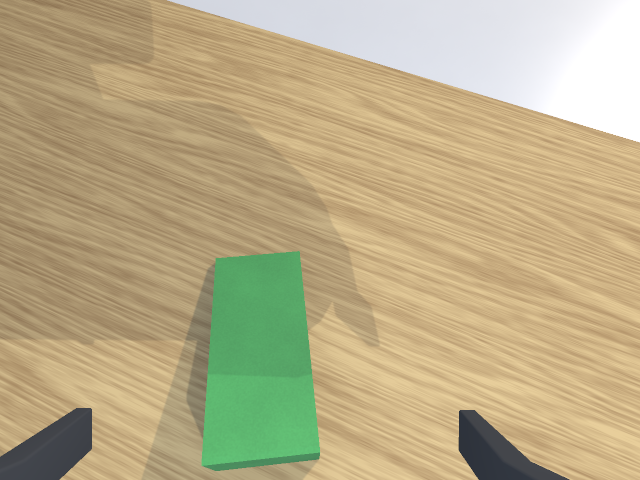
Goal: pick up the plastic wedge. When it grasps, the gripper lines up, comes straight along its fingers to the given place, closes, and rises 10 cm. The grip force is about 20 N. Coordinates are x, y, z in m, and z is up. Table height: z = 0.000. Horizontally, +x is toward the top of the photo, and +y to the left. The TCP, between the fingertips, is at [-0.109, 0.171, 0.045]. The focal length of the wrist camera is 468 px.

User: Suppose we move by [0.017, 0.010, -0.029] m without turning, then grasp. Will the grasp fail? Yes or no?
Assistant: No

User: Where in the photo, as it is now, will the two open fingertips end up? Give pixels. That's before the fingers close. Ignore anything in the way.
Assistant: [109, 390] and [401, 391]
